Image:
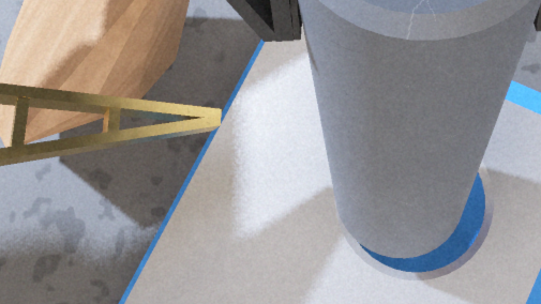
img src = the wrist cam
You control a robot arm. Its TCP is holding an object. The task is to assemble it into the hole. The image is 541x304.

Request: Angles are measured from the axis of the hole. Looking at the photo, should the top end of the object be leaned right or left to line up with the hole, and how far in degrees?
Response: Left, 5°
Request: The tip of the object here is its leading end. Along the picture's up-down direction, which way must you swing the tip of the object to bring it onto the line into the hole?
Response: Upward
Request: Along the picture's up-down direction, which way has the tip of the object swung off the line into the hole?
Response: Downward
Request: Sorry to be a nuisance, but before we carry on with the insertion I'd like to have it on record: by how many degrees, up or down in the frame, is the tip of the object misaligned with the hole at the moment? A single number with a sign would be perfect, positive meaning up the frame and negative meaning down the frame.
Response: -9°
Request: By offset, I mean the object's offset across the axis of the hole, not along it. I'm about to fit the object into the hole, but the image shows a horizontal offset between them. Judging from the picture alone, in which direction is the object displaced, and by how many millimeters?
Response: Left, 3 mm.
